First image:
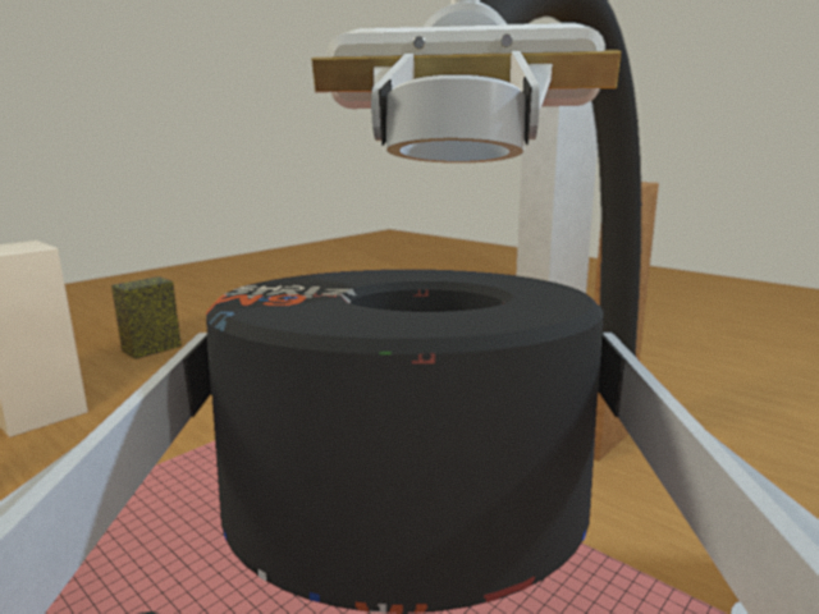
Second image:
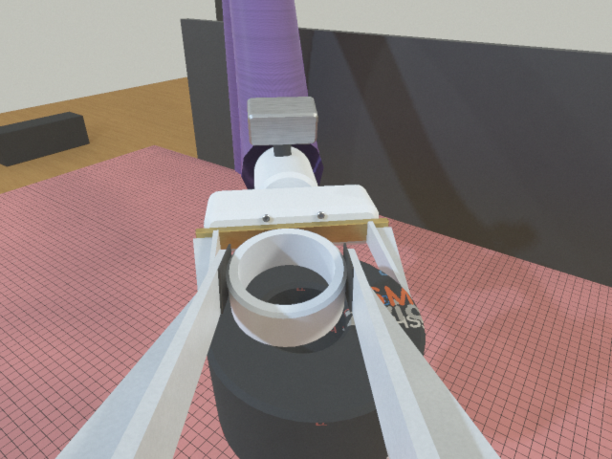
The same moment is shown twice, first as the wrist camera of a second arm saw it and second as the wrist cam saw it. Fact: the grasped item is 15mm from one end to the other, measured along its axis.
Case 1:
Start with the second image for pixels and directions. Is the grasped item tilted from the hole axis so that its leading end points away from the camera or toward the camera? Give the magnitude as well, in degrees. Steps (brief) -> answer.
If it were straight, the grasped item would be seen about 46° from end-on
It's seen about 39° from end-on
Its back end leans 46 - 39 = 7° toward the camera, so its leading end points away from the camera
Answer: Away, 7°

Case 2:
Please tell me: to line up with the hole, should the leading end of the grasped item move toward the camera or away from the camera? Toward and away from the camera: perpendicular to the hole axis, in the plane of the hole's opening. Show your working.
The second image: leading end at (288, 297), hole at (302, 314)
The first image: leading end at (454, 151), hole at (426, 294)
Let g be the gap along the axis, d the offset away from the second image's camera, and s the offset to the right in the second image
s ≈ -5.4 mm
In the second image it looks 5.3 mm out along the axis: 0.69 g + 0.73 d + 0.02 s = 5.3
In the first image it looks 38.0 mm out along the axis: 0.98 g - 0.18 d + 0.01 s = 38.0
Solving: g = 34.2 mm, d = -25.0 mm
Answer: Away

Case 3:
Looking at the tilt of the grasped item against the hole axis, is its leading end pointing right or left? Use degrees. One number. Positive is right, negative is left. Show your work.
Leading end at (288, 297)
10 mm back along its center line: (287, 276)
If it were straight, that would be at (287, 274)
The difference has a component of 0.4 px left
At about 3.25 px/mm, that's 0.4 / 3.25 = 0.1 mm
Its back end leans asin(0.1 / 10) = 1° that way, so its leading end points right
Answer: +1

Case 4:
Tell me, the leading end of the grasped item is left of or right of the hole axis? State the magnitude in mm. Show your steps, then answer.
Leading end at (288, 297), hole at (302, 314)
Gap along the axis ≈ 34.2 mm
Pushed straight in, it lands at (289, 365)
Its miss has a component of 13.7 px left
Scale that way ≈ 2.55 px/mm
Offset = 13.7 / 2.55 = 5.4 mm
Answer: Left, 5.4 mm

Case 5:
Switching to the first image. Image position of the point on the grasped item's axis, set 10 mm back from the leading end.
(455, 113)

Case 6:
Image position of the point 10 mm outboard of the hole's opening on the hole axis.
(426, 252)

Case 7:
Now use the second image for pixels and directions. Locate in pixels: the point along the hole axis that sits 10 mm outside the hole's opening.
(303, 297)

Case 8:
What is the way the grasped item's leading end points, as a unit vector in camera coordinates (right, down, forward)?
[-0.01, 0.75, 0.66]

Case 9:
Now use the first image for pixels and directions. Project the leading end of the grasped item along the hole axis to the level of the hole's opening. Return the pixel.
(452, 278)

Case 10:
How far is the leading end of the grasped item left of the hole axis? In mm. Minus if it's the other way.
-6.7
